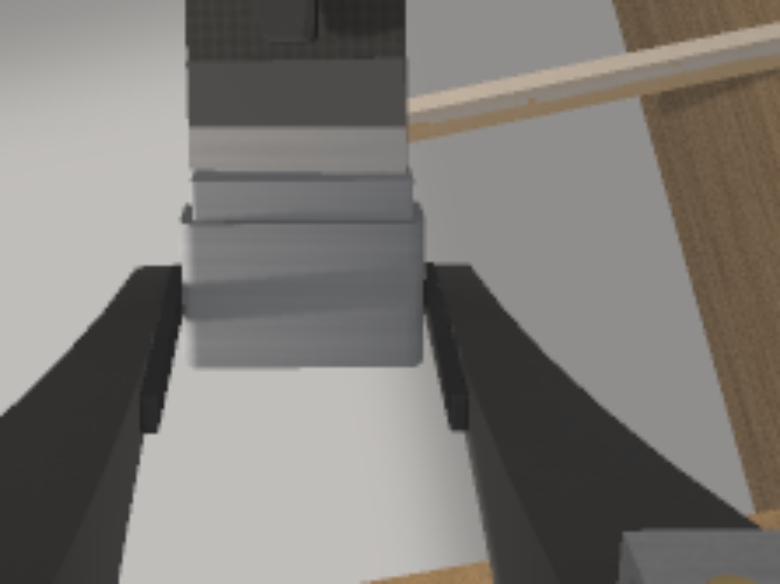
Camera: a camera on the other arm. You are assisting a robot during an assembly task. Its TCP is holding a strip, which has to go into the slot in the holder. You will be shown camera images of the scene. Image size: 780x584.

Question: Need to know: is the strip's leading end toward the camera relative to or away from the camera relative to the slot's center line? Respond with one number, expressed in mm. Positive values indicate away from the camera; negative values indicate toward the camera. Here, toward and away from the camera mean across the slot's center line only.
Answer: -42.2
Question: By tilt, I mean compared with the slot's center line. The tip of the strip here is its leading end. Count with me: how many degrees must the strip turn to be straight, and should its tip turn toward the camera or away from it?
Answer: 9 degrees, away from the camera.
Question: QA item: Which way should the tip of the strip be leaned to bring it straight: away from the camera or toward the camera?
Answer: The tip should be leaned 9° away from the camera.
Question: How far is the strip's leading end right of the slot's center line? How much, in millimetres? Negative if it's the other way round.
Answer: -0.6
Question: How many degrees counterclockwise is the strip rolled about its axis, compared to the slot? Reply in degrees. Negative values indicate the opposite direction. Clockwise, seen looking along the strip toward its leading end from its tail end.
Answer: -20
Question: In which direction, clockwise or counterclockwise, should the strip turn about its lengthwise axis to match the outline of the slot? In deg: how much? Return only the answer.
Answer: counterclockwise, 20°
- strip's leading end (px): [295, 171]
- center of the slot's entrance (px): [302, 173]
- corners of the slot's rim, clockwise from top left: [216, 172], [387, 171], [388, 174], [215, 175]
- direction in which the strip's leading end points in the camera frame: [0.02, 0.99, 0.12]
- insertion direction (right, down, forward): [0.01, 0.96, 0.27]
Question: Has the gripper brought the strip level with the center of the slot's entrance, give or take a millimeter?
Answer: no
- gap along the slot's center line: 11.5 mm
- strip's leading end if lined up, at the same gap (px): [301, 83]
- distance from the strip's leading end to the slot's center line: 42.2 mm
